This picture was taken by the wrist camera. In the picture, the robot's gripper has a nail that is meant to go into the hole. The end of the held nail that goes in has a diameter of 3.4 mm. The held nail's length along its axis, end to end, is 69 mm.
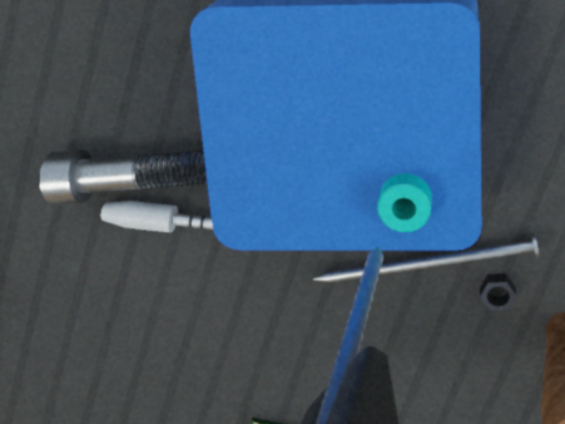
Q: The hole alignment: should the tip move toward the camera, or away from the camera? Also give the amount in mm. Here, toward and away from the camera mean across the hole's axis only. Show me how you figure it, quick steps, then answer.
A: Tip at [378, 247], hole at [404, 209]
Gap along the axis ≈ 23.0 mm
Pushed straight in, it lands at [388, 199]
Its miss has a component of 7.1 px toward the camera
Scale that way ≈ 3.57 px/mm
Offset = 7.1 / 3.57 = 2.0 mm
Final answer: 2.0 mm away
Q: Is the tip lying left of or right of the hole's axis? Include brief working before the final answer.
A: Tip at [378, 247], hole at [404, 209]
Gap along the axis ≈ 23.0 mm
Pushed straight in, it lands at [388, 199]
Its miss has a component of 17.5 px left
Scale that way ≈ 3.95 px/mm
Offset = 17.5 / 3.95 = 4.4 mm
Final answer: Left
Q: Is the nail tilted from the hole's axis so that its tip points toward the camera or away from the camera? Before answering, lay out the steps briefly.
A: Tip at [378, 247]
50 mm back along its center line: [340, 379]
If it were straight, that would be at [345, 410]
The difference has a component of 28.5 px toward the camera
At about 5.17 px/mm, that's 28.5 / 5.17 = 5.5 mm
Its rear end leans asin(5.5 / 50) = 6° that way, so its tip points away from the camera
Final answer: Away
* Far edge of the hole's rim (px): [402, 220]
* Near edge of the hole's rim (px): [406, 198]
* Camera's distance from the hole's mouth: 20.0 cm
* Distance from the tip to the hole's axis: 4.8 mm
